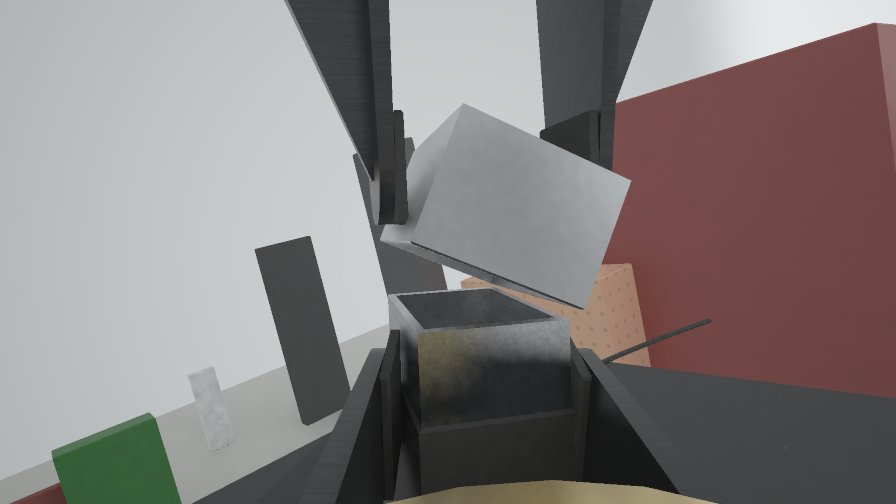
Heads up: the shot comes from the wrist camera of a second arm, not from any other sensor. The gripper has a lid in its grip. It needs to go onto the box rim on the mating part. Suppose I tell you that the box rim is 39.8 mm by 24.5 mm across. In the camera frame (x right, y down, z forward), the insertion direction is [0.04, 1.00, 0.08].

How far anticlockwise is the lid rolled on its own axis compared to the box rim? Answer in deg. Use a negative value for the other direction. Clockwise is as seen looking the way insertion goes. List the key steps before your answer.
Across its leading end, its midline runs from x=391, y=241 to x=530, y=295
Matched to the box rim, that would run from x=391, y=241 to x=530, y=295
So it's rolled about 0°
Final answer: 0
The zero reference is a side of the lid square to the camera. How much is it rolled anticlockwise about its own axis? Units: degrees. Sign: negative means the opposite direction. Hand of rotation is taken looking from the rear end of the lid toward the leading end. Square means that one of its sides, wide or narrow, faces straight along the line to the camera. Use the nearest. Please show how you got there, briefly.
Across its leading end, its midline runs from x=391, y=241 to x=530, y=295
Square to the camera, that would run from x=391, y=242 to x=535, y=296
So it's rolled about 15° anticlockwise
Final answer: 15
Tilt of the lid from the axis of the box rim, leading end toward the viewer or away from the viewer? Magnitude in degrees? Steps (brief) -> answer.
If it were straight, the lid would be seen about 84° from end-on
It's seen about 92° from end-on
Its rear end leans 92 - 84 = 8° away from the viewer, so its leading end points toward the viewer
Final answer: 8° toward
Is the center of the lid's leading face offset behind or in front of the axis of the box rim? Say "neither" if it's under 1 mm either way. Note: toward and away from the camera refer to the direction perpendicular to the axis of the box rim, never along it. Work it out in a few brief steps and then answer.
Leading end at x=462, y=269, box rim at x=463, y=304
Gap along the axis ≈ 6.9 mm
Pushed straight on, it lands at x=464, y=304
Its miss has a component of 0.1 px toward the viewer
Scale that way ≈ 0.95 px/mm
Offset = 0.1 / 0.95 = 0.1 mm
Final answer: neither
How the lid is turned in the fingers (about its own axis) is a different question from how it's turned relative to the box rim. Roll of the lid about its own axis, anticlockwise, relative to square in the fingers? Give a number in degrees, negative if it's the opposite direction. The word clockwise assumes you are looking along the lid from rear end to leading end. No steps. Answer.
1
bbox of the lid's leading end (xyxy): [379, 240, 584, 310]
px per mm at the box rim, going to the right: 5.2
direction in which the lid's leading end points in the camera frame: [-0.35, 0.93, -0.05]
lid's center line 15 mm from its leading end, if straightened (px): x=459, y=189
